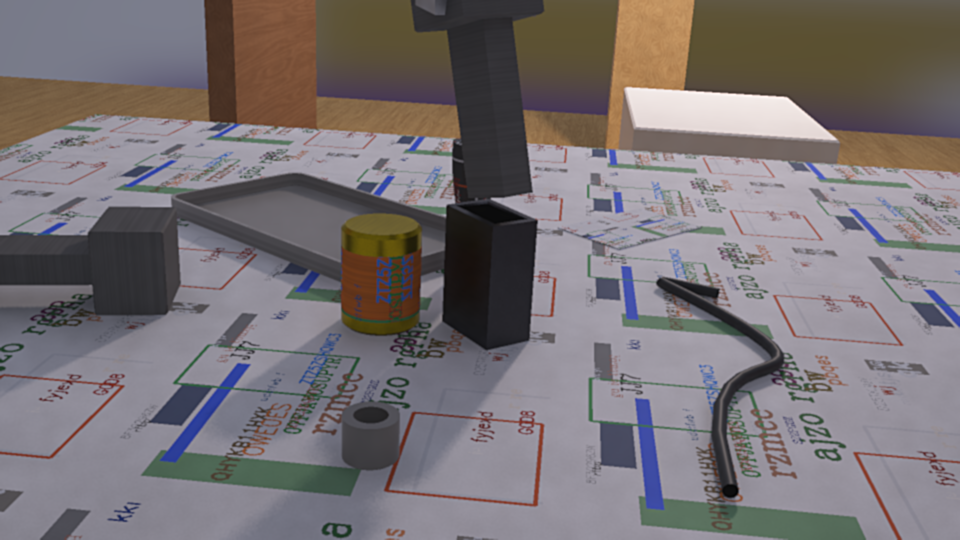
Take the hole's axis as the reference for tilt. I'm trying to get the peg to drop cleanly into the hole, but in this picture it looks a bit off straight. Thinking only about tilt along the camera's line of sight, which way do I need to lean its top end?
Toward the camera
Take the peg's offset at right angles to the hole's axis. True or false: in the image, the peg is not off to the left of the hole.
True
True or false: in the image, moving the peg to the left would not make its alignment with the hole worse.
True
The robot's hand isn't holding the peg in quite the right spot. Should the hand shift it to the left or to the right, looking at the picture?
It should shift it to the left.
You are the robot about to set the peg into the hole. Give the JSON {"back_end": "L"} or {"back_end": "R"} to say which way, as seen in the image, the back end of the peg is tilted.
{"back_end": "L"}
